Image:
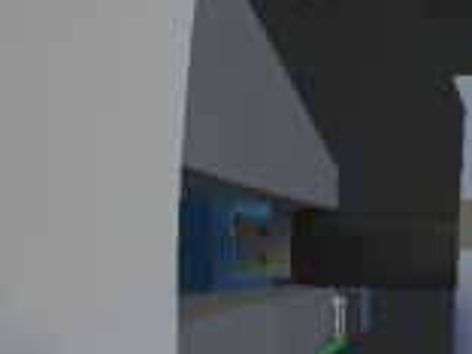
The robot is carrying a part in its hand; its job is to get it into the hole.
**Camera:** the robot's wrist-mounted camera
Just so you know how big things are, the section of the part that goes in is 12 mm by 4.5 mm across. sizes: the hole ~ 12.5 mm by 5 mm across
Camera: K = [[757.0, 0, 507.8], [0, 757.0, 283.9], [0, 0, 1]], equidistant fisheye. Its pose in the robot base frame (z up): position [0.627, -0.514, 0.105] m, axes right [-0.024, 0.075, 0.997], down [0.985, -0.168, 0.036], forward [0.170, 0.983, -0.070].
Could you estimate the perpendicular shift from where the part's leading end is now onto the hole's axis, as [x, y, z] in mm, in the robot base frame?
[0.1, 5.3, 0.0]
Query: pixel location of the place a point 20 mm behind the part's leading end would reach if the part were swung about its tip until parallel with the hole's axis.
[333, 248]
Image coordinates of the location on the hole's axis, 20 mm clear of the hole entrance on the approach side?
[329, 245]
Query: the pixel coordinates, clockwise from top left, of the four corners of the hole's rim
[233, 213], [243, 211], [244, 271], [234, 274]
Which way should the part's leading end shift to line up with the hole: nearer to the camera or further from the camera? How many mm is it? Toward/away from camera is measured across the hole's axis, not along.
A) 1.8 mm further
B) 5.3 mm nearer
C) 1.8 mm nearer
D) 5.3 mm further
D
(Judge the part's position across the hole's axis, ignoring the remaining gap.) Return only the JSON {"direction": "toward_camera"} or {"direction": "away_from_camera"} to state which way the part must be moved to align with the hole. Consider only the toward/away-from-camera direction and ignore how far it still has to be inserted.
{"direction": "away_from_camera"}
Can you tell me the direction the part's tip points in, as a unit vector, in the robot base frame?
[0.00, -0.08, -1.00]
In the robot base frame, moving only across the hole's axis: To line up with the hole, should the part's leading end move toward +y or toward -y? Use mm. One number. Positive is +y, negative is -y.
5.3
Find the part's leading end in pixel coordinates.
[239, 246]
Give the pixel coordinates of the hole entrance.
[238, 243]
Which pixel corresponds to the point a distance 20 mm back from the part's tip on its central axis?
[336, 247]
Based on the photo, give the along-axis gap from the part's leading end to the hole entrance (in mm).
2.7 mm
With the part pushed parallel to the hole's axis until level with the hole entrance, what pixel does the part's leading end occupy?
[228, 245]
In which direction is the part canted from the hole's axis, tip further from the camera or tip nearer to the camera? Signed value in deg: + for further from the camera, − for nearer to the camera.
-5
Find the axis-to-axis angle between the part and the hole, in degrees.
5 deg
